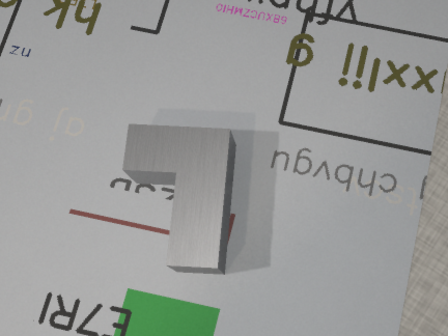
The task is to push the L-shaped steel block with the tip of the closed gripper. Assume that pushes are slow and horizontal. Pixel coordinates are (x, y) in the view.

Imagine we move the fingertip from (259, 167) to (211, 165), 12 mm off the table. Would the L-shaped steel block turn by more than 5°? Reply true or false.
true
